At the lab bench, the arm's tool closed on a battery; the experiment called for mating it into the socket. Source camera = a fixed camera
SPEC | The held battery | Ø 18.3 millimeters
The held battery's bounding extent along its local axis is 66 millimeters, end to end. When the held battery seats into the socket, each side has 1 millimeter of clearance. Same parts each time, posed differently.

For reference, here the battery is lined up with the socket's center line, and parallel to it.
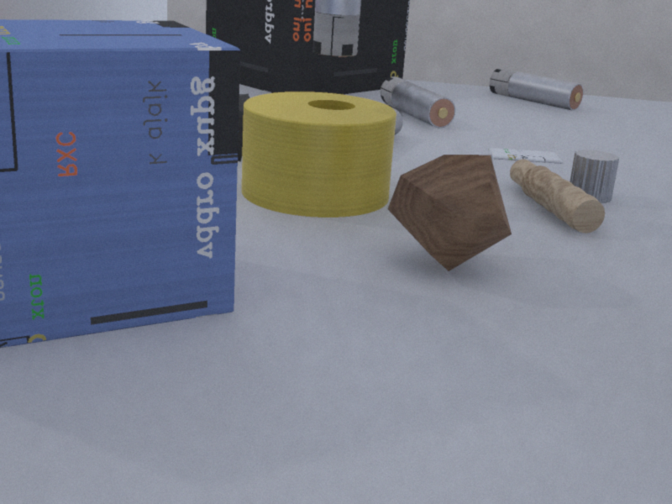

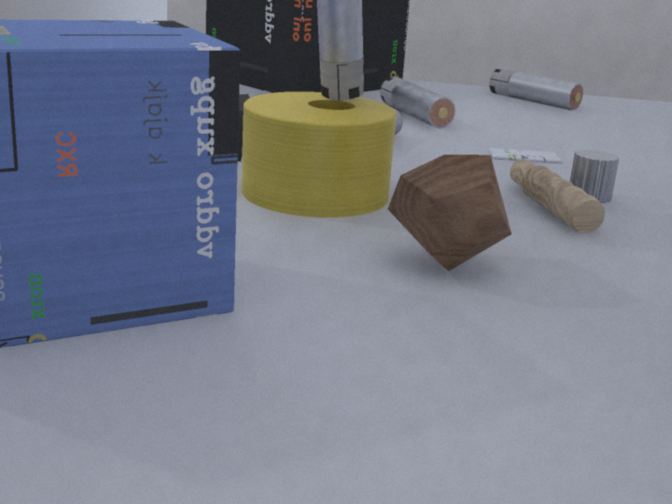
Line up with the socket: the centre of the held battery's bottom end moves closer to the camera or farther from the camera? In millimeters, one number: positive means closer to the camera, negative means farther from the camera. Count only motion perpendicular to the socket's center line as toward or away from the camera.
+8.8

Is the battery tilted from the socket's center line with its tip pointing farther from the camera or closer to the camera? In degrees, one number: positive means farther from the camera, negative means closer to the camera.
+9
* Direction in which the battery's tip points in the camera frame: [0.04, 0.87, 0.50]

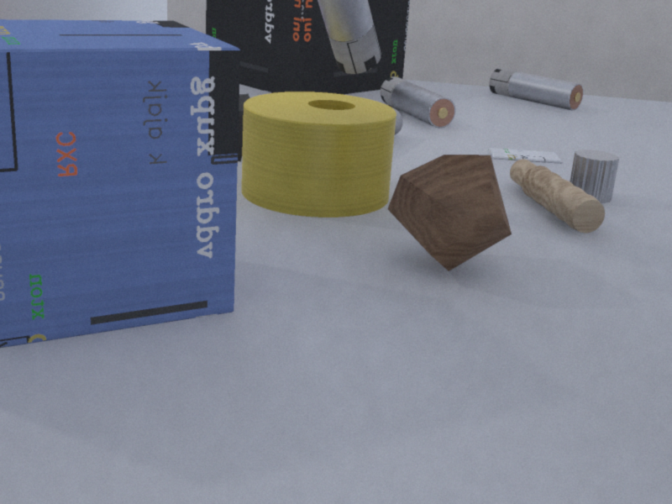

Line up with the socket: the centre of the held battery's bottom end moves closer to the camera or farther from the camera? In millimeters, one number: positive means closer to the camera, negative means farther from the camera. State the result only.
-6.5

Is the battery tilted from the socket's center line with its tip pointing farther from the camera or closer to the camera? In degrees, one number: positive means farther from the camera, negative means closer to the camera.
+29
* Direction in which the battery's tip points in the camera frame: [0.24, 0.63, 0.74]
